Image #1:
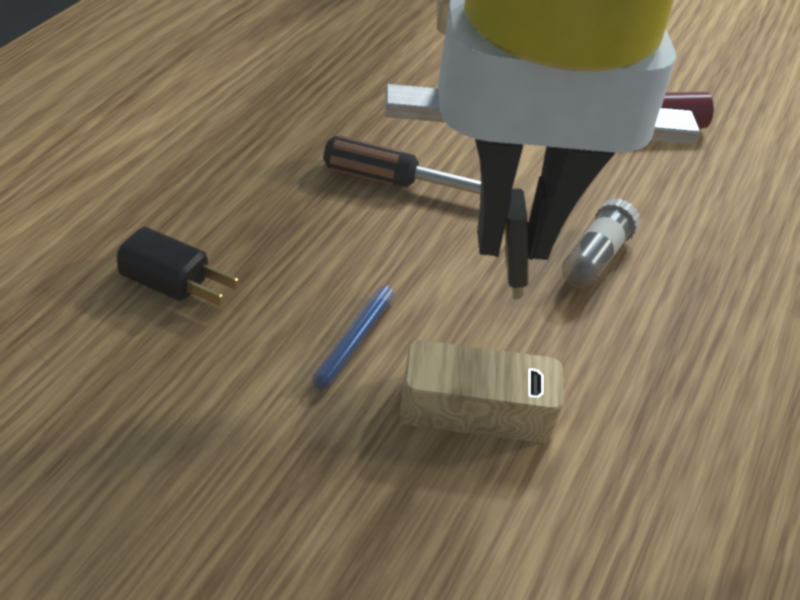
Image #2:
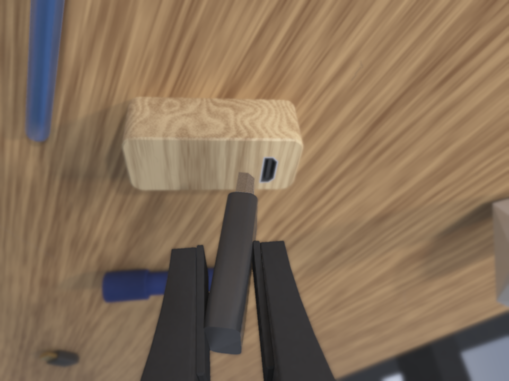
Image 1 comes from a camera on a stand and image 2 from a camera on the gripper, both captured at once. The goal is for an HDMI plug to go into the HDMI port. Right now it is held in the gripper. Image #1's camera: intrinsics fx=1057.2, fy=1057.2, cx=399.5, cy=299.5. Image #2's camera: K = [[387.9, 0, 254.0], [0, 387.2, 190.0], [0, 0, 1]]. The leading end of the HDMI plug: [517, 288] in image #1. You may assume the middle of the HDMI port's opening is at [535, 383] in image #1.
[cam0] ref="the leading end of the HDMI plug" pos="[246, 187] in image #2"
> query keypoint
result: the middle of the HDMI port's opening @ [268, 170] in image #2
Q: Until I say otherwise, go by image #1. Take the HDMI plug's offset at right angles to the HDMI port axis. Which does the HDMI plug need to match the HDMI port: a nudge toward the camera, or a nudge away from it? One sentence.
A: It needs a nudge toward the camera.
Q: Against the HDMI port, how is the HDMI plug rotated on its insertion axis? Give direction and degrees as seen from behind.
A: Anticlockwise 5°
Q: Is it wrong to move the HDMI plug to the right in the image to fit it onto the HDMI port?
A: No
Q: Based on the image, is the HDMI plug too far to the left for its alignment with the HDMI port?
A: Yes
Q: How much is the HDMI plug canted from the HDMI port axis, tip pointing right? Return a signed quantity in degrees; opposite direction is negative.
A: 11
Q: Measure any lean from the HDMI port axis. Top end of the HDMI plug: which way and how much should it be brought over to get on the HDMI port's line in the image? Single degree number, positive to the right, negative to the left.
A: 11°
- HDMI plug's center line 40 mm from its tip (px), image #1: [515, 212]
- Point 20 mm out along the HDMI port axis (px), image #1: [545, 350]
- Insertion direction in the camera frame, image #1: [-0.10, 0.72, 0.68]
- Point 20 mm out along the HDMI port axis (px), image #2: [274, 211]
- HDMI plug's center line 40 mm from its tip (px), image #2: [226, 322]
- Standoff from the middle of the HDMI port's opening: 29 mm
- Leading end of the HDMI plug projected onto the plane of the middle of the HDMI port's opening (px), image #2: [240, 121]
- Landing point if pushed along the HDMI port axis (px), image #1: [505, 336]
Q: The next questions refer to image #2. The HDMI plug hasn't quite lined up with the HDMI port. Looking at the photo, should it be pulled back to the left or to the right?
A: It should be pulled back to the right.
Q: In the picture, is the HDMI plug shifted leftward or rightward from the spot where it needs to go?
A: It's shifted leftward.
